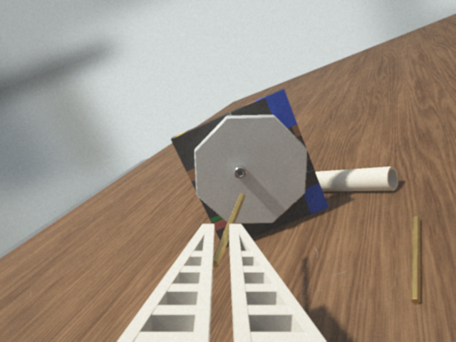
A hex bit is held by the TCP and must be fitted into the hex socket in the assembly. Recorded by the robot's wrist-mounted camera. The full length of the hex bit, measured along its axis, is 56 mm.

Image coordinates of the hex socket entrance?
x=240, y=173

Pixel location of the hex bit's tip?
x=242, y=195

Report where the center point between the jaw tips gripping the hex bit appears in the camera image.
x=221, y=231

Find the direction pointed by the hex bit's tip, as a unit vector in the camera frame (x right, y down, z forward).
[0.23, -0.36, 0.91]

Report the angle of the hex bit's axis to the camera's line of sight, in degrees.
27°

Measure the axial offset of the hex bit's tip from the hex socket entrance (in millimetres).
33.8 mm

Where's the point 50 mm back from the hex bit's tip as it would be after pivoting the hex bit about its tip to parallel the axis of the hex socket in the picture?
x=251, y=246

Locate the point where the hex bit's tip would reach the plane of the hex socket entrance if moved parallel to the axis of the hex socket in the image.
x=239, y=175

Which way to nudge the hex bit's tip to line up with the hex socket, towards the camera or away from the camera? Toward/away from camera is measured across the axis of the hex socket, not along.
towards

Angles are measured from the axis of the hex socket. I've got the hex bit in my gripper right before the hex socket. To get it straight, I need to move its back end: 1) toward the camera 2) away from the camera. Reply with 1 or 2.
1

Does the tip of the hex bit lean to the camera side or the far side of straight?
It leans to the camera side, by 3°.

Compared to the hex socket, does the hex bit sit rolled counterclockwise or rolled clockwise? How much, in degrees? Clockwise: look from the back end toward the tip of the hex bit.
Unclear from this view: somewhere between 37° clockwise and 9° counterclockwise. I'd look again from closer, or from another side.

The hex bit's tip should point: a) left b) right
a

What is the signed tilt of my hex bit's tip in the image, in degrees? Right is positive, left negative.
14°
